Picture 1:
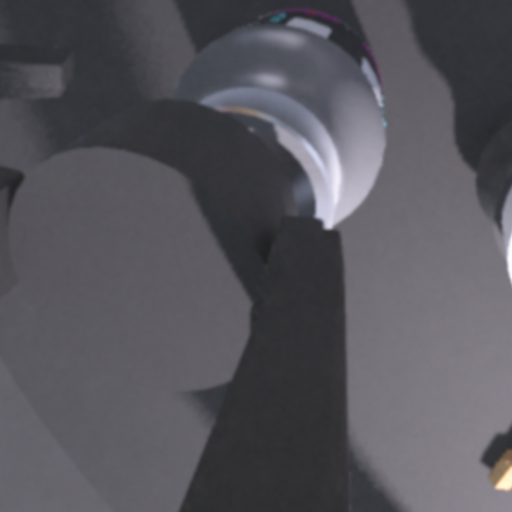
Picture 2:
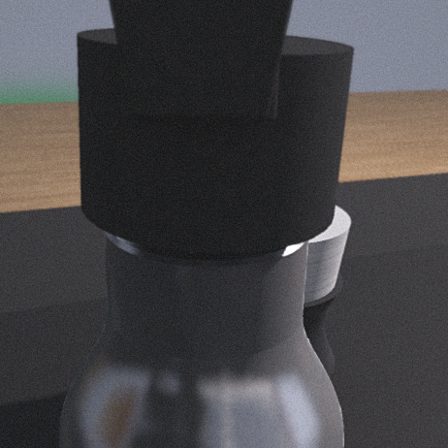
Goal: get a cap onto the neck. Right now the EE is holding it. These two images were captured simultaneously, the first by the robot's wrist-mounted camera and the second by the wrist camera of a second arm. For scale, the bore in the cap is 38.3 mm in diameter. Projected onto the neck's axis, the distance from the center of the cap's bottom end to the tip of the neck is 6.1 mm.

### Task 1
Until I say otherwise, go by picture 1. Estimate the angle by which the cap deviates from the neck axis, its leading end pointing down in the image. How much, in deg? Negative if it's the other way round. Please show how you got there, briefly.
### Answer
Leading end at (185, 208)
20 mm back along its center line: (147, 260)
If it were straight, that would be at (147, 258)
The difference has a component of 2.4 px down in the image
At about 5.62 px/mm, that's 2.4 / 5.62 = 0.4 mm
Its tail end leans asin(0.4 / 20) = 1° that way, so its leading end points up in the image
So: -1

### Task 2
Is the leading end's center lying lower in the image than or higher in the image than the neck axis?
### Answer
higher
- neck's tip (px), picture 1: (236, 201)
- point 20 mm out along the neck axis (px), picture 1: (209, 249)
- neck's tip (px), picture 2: (207, 220)
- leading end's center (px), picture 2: (208, 203)
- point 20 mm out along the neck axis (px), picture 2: (209, 113)
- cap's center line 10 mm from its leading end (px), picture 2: (210, 146)
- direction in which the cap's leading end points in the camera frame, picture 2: [-0.05, 0.94, 0.33]
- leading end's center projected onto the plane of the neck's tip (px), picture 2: (207, 237)
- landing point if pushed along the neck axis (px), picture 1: (194, 195)
